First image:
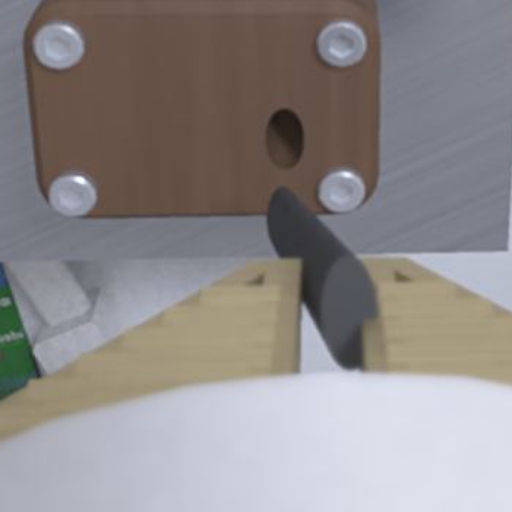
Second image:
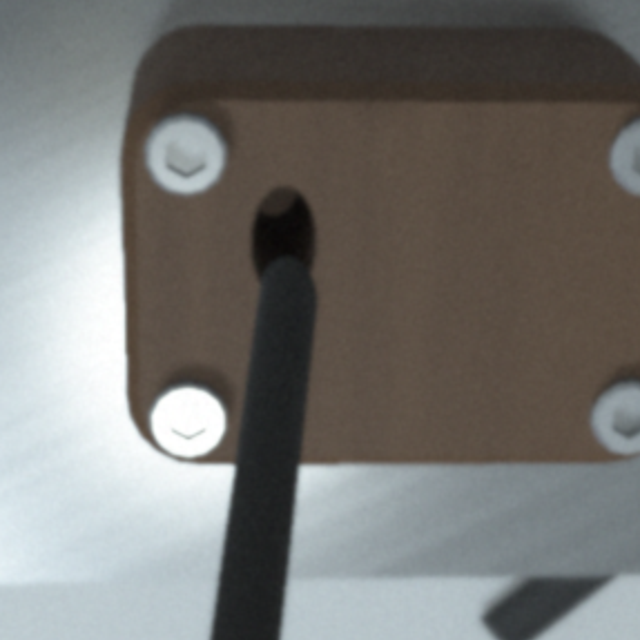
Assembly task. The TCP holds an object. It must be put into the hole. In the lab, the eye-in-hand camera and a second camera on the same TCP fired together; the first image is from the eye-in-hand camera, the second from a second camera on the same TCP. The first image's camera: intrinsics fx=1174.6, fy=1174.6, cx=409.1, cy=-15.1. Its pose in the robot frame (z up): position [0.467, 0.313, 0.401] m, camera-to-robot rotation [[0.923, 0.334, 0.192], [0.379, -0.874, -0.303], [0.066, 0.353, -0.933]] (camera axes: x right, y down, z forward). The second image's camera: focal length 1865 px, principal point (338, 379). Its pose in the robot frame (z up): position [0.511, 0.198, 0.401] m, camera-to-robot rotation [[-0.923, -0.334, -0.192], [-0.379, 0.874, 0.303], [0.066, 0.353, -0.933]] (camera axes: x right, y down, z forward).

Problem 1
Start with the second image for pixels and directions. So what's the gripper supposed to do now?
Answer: Swing the object's tail end 10° to the right and 24° nearer to the camera, pivoting on its leading end. Shift the object 1.4 mm further from the camera. Then guide it straight in.
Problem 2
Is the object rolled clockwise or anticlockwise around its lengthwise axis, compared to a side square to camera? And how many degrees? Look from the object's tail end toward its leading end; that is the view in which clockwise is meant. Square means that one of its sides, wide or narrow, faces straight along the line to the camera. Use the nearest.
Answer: 5° anticlockwise
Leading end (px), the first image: (283, 220)
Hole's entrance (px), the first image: (284, 139)
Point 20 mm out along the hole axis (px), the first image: (279, 215)
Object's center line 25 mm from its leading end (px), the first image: (303, 247)
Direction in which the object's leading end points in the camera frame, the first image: [-0.19, 0.08, 0.98]
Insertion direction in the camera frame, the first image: [-0.07, -0.35, 0.93]
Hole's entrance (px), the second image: (283, 243)
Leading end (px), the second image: (288, 300)
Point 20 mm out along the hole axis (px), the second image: (294, 321)
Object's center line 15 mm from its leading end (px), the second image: (268, 453)
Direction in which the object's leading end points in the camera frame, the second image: [0.07, -0.71, 0.70]
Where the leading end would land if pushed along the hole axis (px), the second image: (278, 227)
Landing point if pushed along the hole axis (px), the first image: (288, 147)
